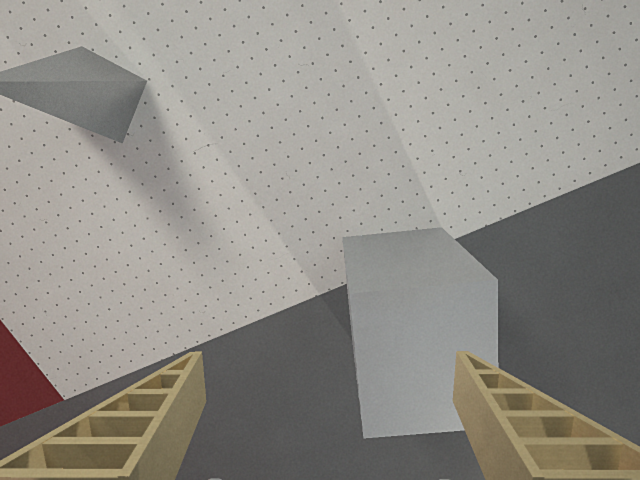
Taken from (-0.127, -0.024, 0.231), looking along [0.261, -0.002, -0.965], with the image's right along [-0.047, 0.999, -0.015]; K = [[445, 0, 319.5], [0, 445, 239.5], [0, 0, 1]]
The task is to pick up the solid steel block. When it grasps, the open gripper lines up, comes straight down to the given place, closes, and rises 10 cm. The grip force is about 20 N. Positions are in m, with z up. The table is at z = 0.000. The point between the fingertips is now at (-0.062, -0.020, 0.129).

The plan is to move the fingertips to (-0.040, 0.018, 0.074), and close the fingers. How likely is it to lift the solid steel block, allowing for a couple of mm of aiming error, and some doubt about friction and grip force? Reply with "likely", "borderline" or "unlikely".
borderline

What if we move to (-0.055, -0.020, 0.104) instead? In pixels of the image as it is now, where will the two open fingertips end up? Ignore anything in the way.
(226, 353) and (430, 353)

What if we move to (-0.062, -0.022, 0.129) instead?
(199, 378) and (449, 378)

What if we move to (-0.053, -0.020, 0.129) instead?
(204, 406) and (450, 406)

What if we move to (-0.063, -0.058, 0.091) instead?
(122, 309) and (312, 309)

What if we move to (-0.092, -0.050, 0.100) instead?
(129, 232) and (341, 231)
